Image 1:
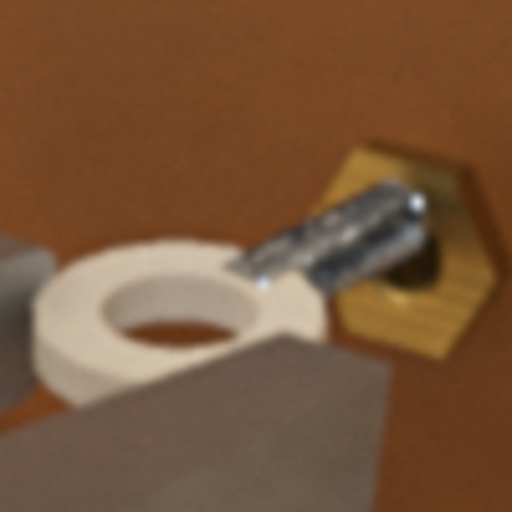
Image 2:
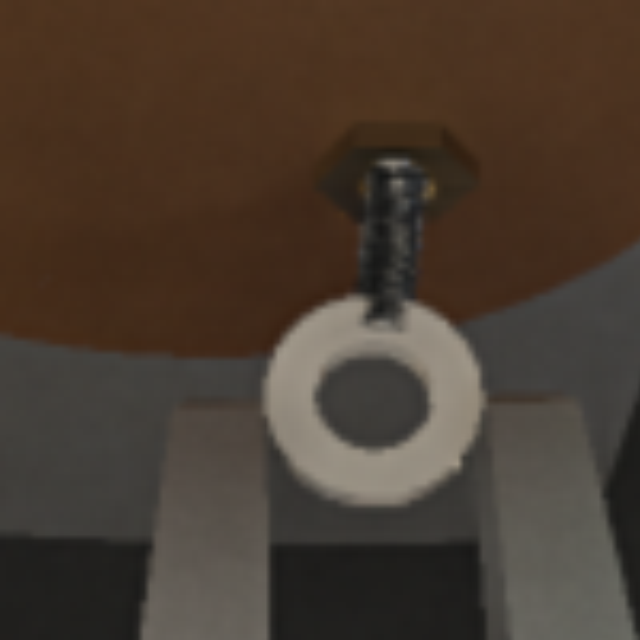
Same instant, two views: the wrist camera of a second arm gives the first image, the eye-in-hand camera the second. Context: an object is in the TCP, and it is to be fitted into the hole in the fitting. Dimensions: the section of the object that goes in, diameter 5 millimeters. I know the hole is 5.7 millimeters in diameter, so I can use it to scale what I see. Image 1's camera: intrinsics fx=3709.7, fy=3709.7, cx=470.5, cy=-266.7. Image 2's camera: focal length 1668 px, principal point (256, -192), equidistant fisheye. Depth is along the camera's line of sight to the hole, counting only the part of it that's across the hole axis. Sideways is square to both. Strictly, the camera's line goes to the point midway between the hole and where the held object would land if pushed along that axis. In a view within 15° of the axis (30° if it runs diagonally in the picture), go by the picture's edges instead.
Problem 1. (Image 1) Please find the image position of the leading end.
(398, 216)
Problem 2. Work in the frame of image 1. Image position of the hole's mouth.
(399, 253)
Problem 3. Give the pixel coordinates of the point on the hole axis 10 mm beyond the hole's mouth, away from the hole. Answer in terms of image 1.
(309, 303)
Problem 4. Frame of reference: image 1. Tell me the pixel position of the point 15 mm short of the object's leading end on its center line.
(237, 302)
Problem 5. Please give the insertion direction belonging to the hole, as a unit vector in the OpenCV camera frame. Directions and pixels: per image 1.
[0.52, -0.19, 0.84]
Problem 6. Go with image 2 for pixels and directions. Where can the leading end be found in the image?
(398, 173)
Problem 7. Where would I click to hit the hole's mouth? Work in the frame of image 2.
(396, 185)
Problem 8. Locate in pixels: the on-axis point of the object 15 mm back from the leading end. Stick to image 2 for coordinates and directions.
(380, 340)
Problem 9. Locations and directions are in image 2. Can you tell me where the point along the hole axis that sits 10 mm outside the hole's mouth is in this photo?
(398, 289)
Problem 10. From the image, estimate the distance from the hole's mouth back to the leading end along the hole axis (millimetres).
0.5
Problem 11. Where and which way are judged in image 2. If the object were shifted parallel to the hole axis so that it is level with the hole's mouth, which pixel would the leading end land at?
(398, 169)
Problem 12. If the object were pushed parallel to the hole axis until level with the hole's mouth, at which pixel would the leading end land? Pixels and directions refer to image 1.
(402, 214)
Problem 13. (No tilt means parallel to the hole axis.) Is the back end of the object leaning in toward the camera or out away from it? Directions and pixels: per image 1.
away
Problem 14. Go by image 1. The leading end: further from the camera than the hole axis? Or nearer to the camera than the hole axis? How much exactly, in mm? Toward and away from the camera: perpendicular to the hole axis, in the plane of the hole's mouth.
1.6 mm nearer
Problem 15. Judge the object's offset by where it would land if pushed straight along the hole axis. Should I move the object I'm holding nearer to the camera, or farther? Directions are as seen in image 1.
I should move it farther.
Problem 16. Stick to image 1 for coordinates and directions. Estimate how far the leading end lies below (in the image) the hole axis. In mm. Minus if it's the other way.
-2.0
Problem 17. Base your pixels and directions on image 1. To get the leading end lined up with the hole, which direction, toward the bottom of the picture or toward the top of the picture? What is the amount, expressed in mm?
2.0 mm down
